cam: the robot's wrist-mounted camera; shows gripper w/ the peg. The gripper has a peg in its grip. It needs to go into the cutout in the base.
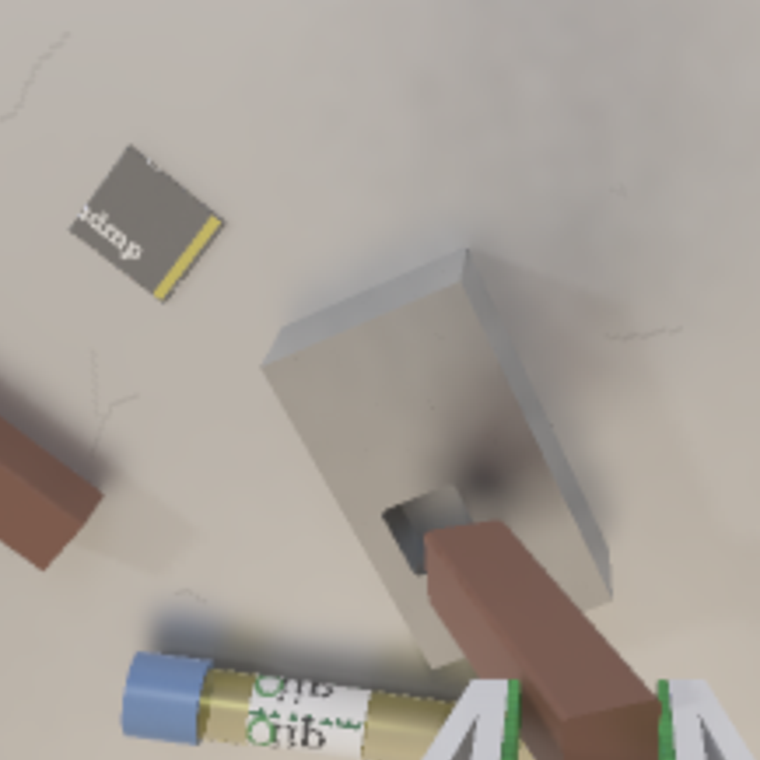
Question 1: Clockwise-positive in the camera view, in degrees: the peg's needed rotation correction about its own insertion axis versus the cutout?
-23°
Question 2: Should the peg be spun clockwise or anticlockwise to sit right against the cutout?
anticlockwise
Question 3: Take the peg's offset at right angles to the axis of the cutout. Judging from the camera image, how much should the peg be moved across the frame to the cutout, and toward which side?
6 mm toward the left
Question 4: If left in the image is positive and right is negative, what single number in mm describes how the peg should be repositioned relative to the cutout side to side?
+6 mm
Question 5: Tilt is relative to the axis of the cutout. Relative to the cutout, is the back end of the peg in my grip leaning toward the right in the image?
Yes
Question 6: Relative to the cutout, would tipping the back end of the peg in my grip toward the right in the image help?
No
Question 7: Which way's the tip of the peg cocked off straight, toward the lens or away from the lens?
Away
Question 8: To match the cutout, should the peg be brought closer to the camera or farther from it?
Farther
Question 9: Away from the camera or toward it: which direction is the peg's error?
Toward the camera.
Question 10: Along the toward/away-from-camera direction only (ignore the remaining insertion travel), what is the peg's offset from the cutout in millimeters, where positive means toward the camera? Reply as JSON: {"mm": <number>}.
{"mm": 2}
